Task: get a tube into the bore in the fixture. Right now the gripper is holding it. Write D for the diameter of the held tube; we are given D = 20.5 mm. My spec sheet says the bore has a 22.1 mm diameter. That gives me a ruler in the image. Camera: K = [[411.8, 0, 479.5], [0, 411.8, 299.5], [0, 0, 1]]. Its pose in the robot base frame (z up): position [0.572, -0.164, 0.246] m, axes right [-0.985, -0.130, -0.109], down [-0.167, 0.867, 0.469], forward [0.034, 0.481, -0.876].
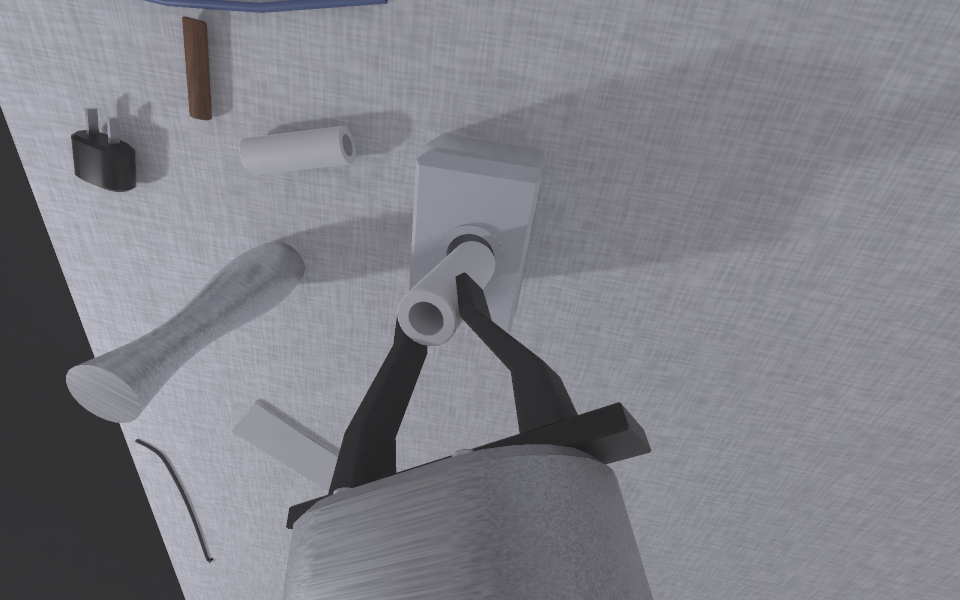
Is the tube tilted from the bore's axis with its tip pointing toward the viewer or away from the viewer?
Away
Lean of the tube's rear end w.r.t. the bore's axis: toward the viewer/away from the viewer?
Toward
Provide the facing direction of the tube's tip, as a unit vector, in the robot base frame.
[-0.14, 0.07, -0.99]
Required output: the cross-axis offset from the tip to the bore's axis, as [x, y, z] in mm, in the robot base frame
[2.0, -1.5, 0.0]
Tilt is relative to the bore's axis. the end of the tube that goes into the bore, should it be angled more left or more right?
left
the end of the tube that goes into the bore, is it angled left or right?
right
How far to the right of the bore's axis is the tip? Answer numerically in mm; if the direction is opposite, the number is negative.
+2
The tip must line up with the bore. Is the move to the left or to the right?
Left
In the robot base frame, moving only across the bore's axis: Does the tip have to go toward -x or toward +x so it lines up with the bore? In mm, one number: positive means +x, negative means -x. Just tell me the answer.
+2
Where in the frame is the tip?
(473, 263)
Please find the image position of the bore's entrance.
(470, 257)
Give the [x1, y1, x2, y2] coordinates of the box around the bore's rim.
[446, 234, 494, 278]
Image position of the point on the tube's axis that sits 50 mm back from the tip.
(436, 306)
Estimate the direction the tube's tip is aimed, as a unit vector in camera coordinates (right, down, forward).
[0.24, -0.38, 0.89]
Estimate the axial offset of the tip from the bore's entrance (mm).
3 mm
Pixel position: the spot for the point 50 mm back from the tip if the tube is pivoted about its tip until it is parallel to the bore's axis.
(455, 319)
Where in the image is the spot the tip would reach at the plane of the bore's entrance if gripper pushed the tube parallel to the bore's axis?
(473, 260)
